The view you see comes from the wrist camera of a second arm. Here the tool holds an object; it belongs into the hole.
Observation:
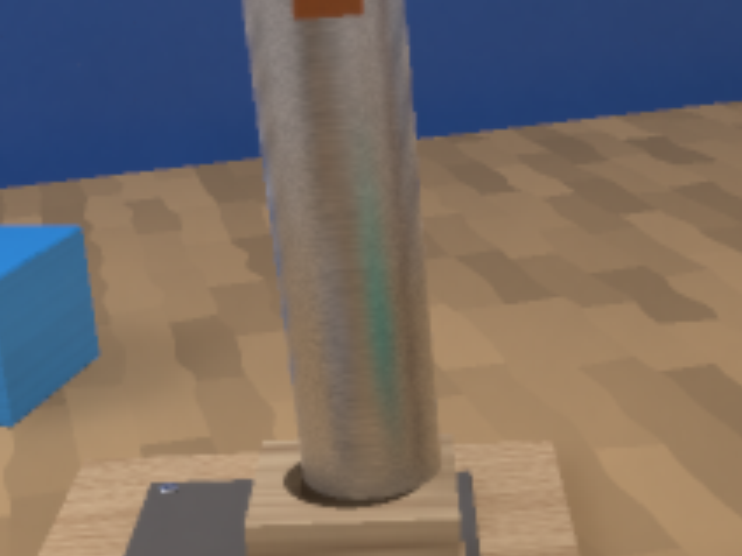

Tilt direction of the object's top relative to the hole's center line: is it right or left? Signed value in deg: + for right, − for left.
-3

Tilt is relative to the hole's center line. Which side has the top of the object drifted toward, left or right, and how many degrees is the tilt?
Left, 3°
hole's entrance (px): (354, 477)
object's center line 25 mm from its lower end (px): (358, 343)
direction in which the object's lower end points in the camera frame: [0.13, 0.88, 0.45]

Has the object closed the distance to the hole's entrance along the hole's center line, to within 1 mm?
yes
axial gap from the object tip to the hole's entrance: 1 mm
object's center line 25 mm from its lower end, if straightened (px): (365, 341)
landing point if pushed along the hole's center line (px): (372, 471)
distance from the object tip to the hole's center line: 4 mm
